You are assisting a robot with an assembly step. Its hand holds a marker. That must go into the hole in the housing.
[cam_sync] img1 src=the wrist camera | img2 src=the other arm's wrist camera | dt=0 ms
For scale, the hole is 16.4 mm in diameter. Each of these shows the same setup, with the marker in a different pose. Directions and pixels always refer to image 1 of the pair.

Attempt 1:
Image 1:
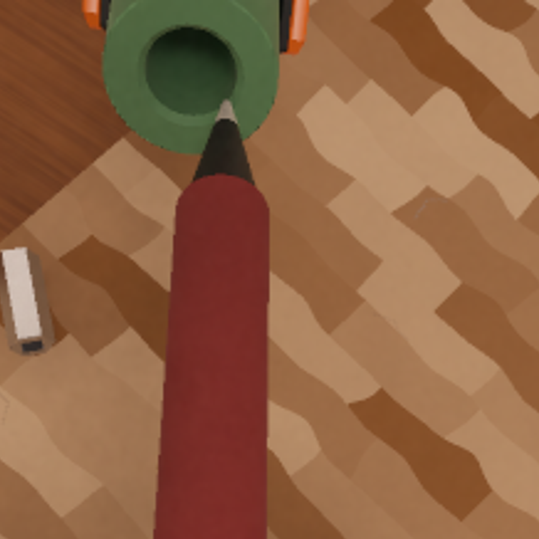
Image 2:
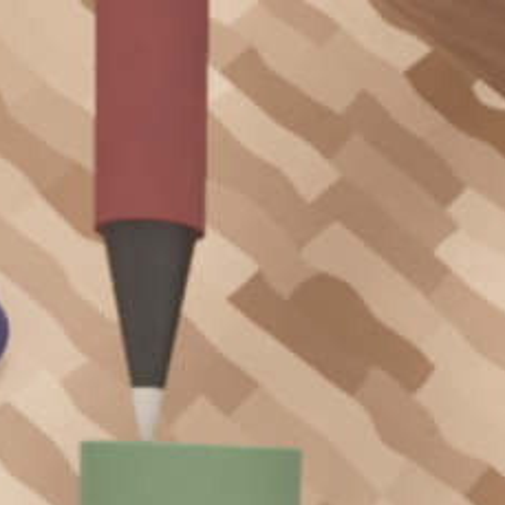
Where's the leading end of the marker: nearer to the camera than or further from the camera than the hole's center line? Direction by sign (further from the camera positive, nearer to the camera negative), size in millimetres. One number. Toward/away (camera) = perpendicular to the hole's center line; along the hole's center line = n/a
4.2
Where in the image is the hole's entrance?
[190, 77]

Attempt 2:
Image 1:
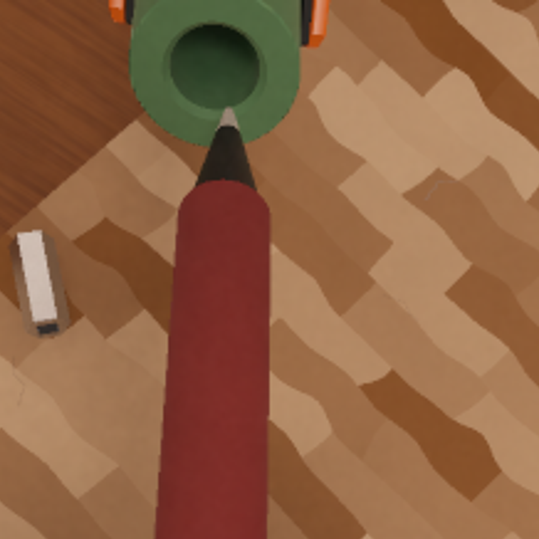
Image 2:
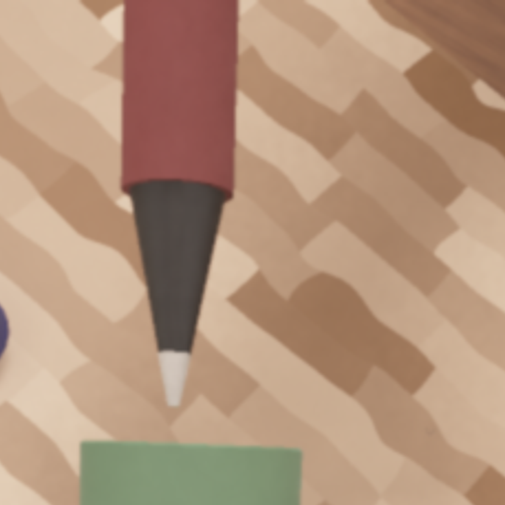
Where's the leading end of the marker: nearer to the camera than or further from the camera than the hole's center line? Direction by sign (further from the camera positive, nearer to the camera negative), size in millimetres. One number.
3.7
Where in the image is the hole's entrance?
[214, 72]
